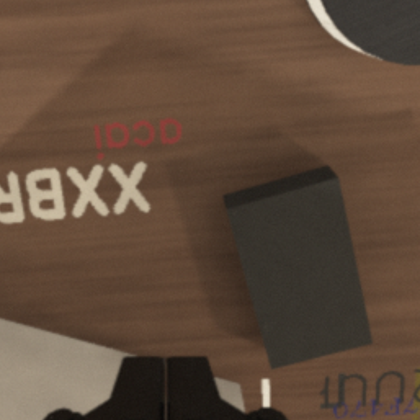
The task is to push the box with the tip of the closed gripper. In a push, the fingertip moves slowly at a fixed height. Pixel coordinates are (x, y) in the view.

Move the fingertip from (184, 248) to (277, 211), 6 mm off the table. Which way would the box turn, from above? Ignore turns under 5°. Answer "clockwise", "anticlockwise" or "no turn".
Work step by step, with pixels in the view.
In the view, it goes mostly right.
The center of mass is at (298, 270). Projected to the push's height, it's at (296, 266).
The push's line passes above the center of mass.
Pushing right, above the center of mass, turns it clockwise.
Answer: clockwise
